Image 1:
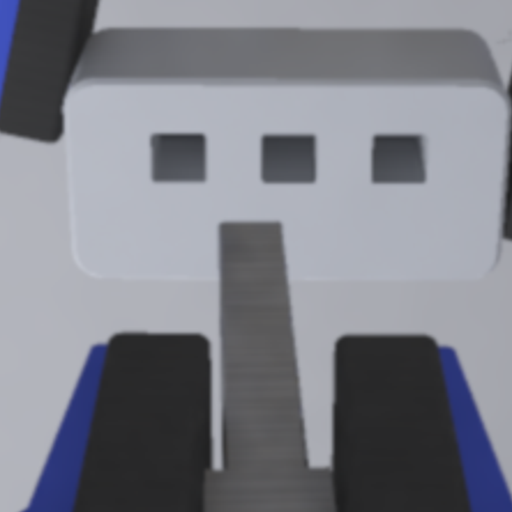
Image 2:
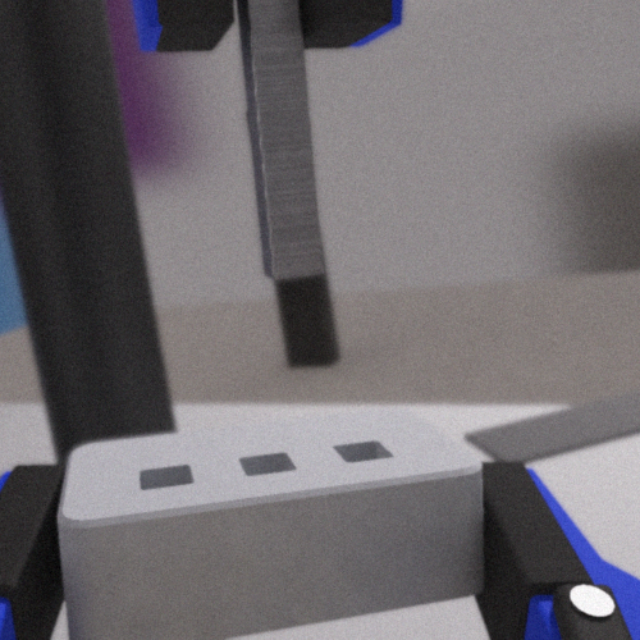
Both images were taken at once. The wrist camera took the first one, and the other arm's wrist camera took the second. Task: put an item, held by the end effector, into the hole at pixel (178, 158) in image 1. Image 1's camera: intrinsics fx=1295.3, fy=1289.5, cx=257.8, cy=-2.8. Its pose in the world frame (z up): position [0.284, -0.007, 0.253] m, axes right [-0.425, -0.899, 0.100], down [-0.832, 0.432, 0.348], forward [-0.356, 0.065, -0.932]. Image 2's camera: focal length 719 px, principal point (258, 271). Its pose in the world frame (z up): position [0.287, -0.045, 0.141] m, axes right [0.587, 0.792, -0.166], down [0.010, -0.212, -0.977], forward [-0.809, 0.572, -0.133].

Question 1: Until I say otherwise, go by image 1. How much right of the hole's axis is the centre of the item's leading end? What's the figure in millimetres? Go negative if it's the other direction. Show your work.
Tip at (250, 249), hole at (178, 158)
Gap along the axis ≈ 28.2 mm
Pushed straight in, it lands at (254, 137)
Its miss has a component of 73.0 px right
Scale that way ≈ 7.47 px/mm
Offset = 73.0 / 7.47 = 9.8 mm
Answer: +9.8
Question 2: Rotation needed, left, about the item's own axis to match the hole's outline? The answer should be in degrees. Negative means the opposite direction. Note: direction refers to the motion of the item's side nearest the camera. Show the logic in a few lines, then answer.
Across its tip, its midline runs from (218, 250) to (281, 249)
Matched to the hole, that would run from (218, 250) to (281, 249)
So it's rolled about 0°
Answer: 0
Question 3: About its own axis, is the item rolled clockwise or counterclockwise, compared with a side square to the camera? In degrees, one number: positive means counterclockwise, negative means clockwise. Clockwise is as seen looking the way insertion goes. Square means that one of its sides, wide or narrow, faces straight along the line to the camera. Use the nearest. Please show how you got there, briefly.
Across its tip, its midline runs from (218, 250) to (281, 249)
Square to the camera, that would run from (218, 251) to (281, 247)
So it's rolled about 3° clockwise
Answer: -3
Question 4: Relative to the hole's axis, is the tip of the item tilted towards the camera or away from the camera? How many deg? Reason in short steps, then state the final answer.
If it were straight, the item would be seen about 32° from end-on
It's seen about 30° from end-on
Its back end leans 32 - 30 = 2° towards the camera, so its tip points away from the camera
Answer: 2° away
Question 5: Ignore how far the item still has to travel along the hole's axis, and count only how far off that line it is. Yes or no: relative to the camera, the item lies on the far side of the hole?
No
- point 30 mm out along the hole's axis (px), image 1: (160, 282)
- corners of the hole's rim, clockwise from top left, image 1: (150, 133), (206, 133), (207, 183), (151, 182)
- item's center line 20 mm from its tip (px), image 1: (256, 353)
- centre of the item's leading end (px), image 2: (293, 274)
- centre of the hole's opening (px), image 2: (362, 451)
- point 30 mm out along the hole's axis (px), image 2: (354, 254)
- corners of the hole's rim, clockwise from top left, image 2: (331, 446), (377, 440), (395, 457), (346, 463)
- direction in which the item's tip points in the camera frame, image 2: [0.10, 0.98, 0.14]
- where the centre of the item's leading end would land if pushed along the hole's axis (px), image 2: (303, 467)
